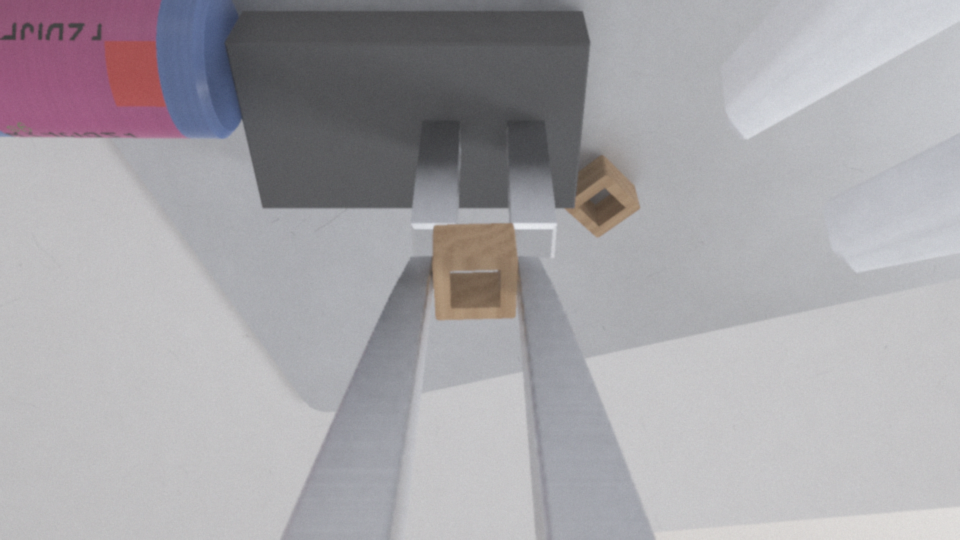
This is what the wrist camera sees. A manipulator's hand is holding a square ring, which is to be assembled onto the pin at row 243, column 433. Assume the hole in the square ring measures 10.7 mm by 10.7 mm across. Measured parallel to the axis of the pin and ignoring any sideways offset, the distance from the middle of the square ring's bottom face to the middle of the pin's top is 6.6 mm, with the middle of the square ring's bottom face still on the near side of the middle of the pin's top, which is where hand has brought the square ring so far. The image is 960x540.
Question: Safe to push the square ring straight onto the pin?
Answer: Not yet. Tilt the square ring's tail end 2° left, pivoting on its leading end. Move the square ring 9 mm left and 3 mm to the far side. Then slide it straight on.
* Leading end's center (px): [473, 254]
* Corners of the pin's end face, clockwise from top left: [414, 229], [451, 229], [452, 257], [416, 257]
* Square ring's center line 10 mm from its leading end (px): [475, 284]
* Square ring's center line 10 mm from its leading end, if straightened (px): [473, 284]
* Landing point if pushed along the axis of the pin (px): [474, 235]
